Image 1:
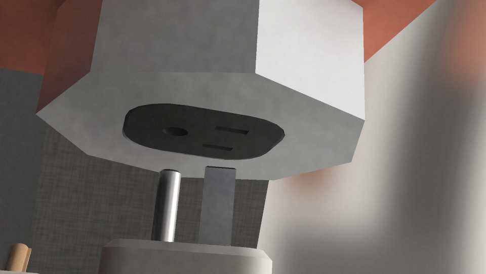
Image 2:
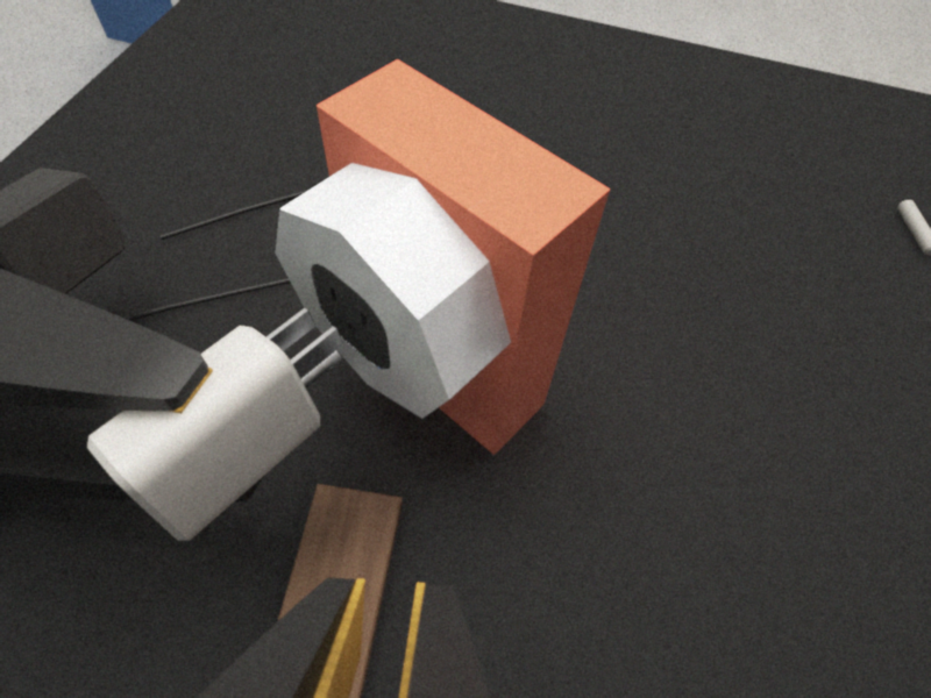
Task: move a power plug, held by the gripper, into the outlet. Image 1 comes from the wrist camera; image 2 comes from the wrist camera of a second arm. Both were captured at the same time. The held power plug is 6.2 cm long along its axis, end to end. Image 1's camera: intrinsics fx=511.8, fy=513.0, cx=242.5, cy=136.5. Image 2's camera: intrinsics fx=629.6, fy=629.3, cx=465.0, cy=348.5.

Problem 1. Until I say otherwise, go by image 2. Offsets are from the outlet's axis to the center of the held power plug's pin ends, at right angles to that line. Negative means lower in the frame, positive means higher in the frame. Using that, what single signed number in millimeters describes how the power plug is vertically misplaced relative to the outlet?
-1 mm

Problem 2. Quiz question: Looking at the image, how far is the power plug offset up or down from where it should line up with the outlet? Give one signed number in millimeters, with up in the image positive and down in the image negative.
-1 mm
